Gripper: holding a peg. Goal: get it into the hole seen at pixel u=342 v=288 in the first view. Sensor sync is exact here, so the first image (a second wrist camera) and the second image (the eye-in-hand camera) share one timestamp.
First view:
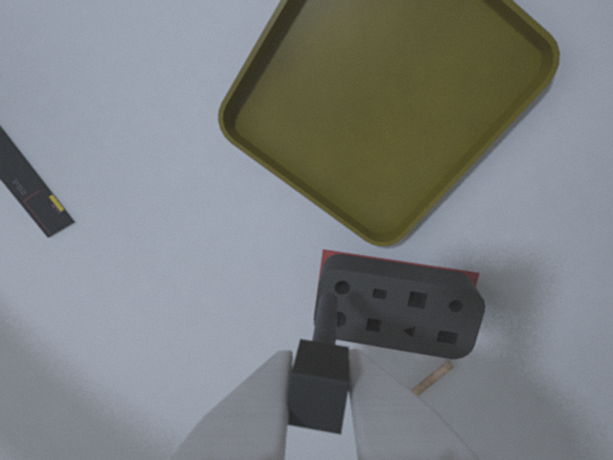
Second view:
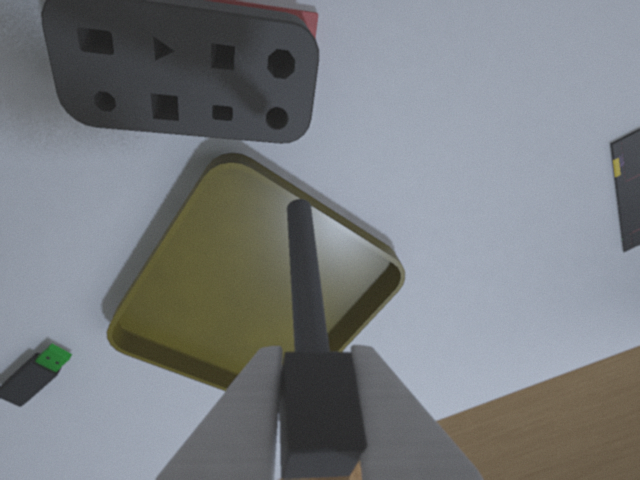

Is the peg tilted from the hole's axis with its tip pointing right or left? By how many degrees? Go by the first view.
left, 1°

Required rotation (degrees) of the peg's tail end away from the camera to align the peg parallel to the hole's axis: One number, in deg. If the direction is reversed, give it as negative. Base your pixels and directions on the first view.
9

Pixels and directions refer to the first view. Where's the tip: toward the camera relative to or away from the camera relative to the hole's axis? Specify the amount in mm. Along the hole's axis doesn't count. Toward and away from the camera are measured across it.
toward, 13.7 mm
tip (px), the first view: [328, 301]
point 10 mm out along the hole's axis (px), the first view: [341, 296]
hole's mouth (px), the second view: [276, 118]
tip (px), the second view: [299, 208]
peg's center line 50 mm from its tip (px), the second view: [311, 349]
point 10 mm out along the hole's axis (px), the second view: [278, 127]
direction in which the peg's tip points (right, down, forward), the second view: [-0.10, -0.69, 0.72]
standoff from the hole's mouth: 43.0 mm
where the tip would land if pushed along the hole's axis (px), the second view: [289, 153]
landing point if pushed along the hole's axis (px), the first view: [334, 263]

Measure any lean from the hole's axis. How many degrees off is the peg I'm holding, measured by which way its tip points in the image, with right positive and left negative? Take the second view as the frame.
3°
